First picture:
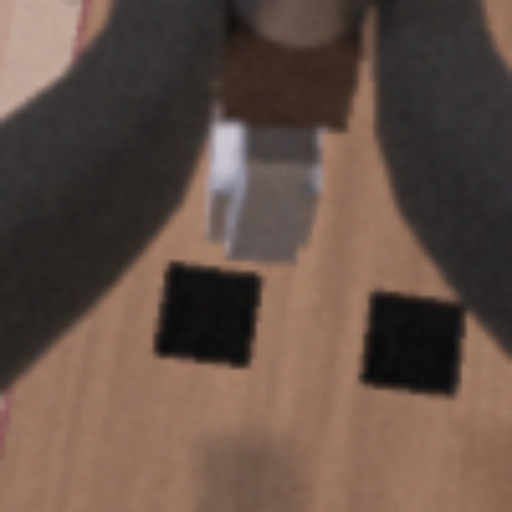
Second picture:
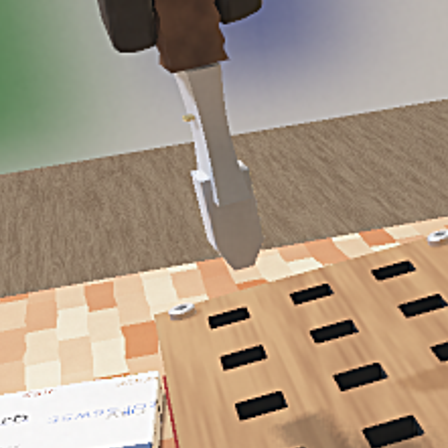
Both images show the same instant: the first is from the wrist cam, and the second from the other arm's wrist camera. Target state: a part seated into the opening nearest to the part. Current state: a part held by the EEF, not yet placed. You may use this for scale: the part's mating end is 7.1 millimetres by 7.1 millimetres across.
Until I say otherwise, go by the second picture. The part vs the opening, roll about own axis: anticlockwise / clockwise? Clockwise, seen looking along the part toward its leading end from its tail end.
Anticlockwise
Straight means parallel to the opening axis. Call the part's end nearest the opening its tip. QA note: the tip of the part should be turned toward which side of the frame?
Right
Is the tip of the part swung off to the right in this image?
No.
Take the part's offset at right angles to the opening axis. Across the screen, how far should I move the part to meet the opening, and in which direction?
3.0 mm to the left
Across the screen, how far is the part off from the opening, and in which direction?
3.0 mm to the right
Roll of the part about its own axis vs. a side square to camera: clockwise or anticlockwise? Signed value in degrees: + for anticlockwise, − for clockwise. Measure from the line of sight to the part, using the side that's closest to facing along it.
8.5
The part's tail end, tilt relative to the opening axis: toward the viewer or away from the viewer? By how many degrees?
1.3° toward
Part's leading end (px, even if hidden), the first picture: (255, 215)
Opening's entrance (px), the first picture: (208, 314)
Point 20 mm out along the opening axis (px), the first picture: (213, 216)
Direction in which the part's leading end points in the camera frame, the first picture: [-0.10, 0.54, 0.84]
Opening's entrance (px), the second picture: (260, 405)
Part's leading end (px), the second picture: (242, 265)
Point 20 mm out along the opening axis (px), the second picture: (225, 281)
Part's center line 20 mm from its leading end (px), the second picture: (209, 126)
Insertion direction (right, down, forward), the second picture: [0.22, 0.86, 0.47]
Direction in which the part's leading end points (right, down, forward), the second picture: [0.18, 0.86, 0.49]
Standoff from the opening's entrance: 21.6 mm
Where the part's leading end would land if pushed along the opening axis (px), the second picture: (279, 400)
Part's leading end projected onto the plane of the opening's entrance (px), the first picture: (246, 321)
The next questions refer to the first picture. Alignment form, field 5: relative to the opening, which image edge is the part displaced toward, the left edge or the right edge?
Right edge
